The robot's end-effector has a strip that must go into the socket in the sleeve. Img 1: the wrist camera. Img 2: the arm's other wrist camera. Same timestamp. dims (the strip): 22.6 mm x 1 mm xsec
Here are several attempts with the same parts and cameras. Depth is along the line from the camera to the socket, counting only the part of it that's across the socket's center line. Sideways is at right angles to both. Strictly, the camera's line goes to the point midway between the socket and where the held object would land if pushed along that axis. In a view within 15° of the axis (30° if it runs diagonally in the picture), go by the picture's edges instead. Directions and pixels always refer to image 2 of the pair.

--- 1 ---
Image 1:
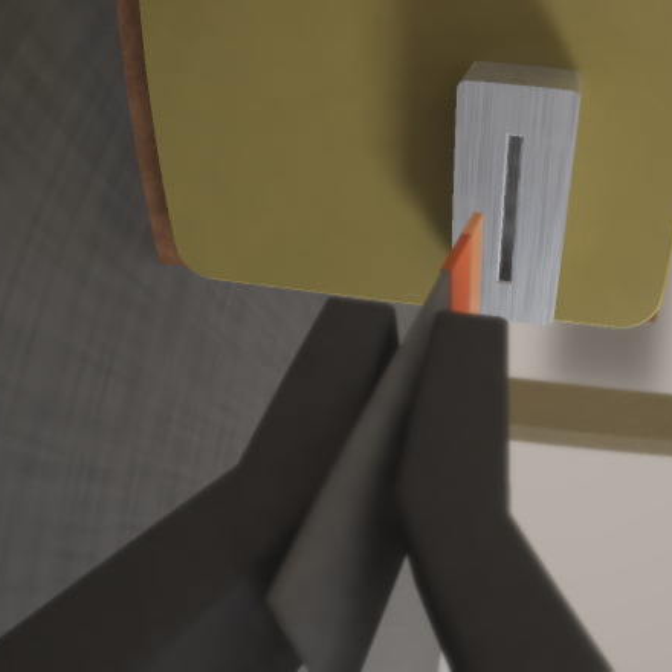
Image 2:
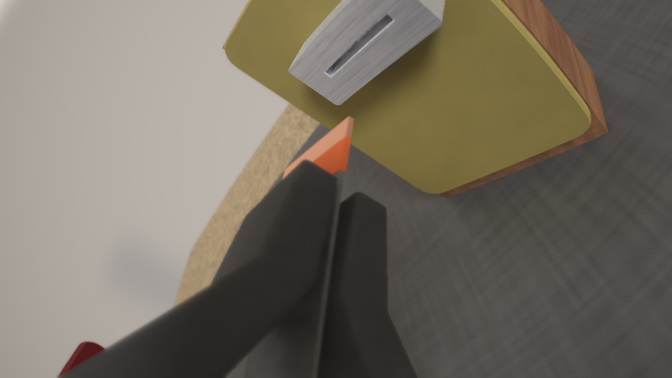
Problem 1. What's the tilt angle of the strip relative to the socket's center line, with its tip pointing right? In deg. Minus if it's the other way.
-8
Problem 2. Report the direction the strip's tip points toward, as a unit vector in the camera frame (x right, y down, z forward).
[0.09, -0.83, 0.56]

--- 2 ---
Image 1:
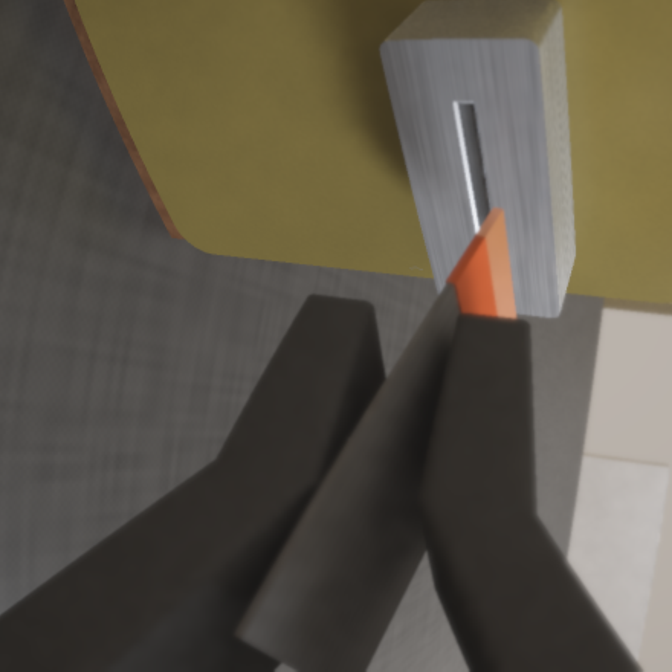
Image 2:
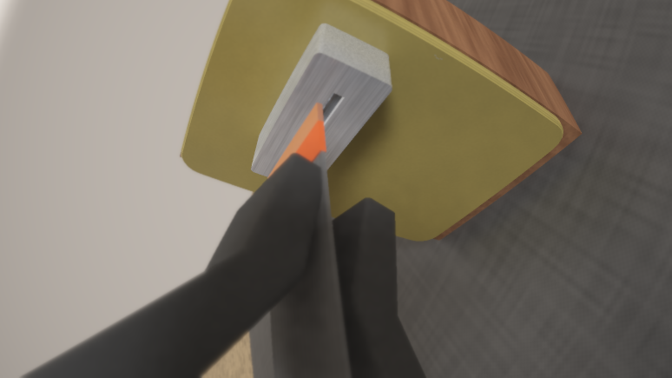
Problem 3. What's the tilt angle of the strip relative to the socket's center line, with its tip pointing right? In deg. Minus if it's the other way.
-8
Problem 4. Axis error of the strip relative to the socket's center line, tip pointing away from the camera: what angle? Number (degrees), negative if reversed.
-2
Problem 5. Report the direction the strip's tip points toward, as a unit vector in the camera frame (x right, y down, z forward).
[-0.15, -0.78, 0.60]

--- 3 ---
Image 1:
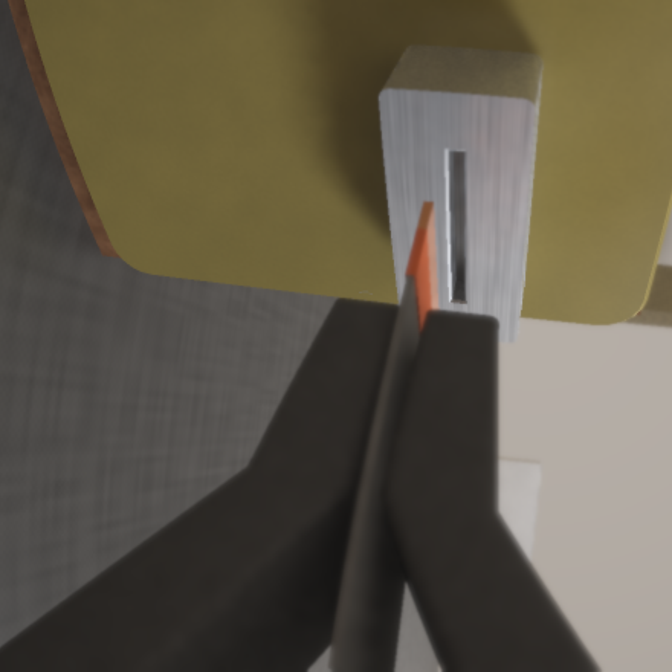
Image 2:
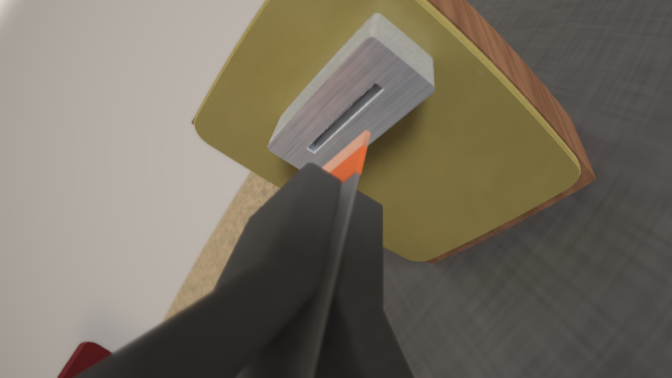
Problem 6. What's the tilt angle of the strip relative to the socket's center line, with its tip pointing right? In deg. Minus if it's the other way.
3
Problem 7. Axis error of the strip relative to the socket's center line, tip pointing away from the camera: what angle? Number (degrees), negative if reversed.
1
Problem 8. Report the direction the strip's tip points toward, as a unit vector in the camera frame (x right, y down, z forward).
[0.14, -0.67, 0.73]
